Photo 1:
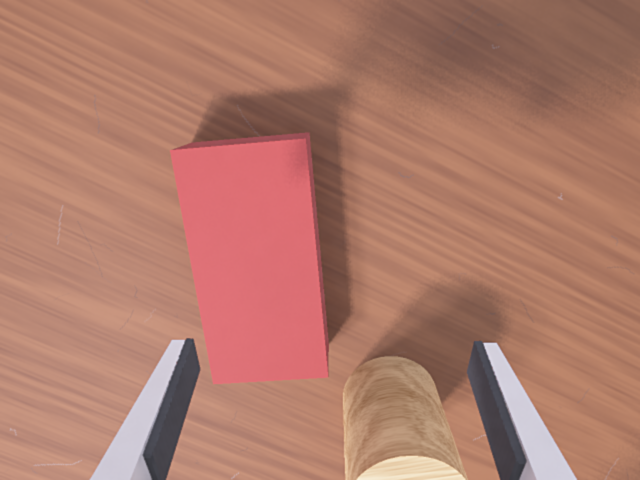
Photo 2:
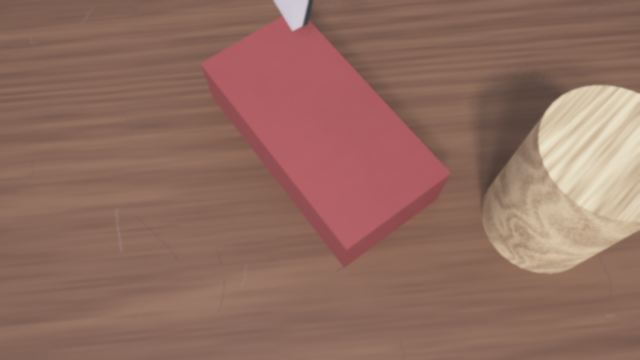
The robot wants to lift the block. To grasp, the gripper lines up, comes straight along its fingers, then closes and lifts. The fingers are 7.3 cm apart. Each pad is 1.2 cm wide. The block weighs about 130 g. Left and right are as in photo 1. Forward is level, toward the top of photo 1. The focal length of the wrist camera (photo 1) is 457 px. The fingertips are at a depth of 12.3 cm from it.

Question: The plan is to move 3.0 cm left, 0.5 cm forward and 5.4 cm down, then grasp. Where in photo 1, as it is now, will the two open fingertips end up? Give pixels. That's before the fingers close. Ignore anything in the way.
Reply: (159, 263) and (351, 264)

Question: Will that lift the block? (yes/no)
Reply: no
